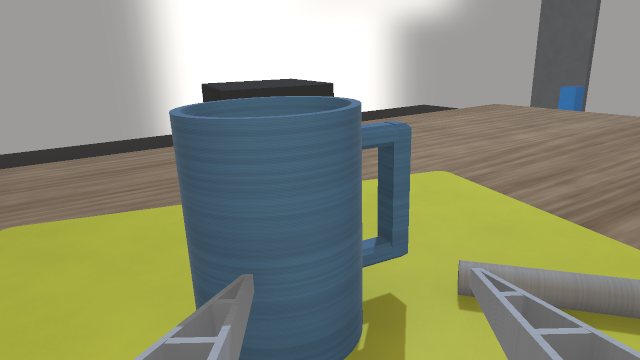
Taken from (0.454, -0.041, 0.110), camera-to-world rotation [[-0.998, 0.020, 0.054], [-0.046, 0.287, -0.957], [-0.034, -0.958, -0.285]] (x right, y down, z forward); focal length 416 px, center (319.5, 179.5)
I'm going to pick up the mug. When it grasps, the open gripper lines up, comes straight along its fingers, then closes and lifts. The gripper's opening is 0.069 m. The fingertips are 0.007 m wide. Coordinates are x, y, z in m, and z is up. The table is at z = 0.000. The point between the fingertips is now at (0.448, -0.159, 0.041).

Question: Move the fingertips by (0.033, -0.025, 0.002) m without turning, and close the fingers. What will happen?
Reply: It's held firmly, and lifts cleanly.

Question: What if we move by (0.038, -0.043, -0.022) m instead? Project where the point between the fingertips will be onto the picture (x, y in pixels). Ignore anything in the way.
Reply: (270, 274)

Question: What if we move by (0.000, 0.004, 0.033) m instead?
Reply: (361, 184)

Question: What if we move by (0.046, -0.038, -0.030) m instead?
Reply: (250, 296)

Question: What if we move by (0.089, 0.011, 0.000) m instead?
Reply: (71, 301)
